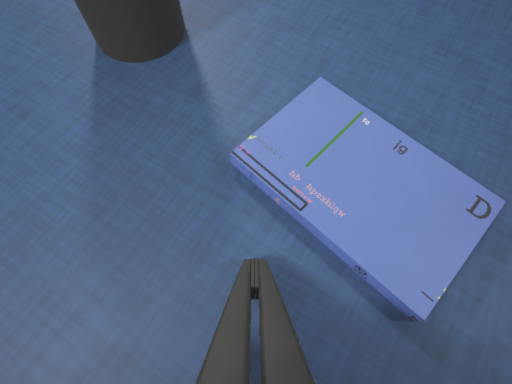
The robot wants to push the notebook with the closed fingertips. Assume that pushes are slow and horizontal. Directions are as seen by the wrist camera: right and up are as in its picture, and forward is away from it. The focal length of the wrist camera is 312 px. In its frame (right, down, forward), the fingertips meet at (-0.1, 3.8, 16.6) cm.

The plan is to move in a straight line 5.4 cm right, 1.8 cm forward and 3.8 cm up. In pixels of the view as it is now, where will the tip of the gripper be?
(347, 192)

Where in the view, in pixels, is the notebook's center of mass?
(359, 181)

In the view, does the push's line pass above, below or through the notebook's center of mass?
Through it

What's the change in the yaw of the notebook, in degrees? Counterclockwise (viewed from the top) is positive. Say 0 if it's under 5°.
0
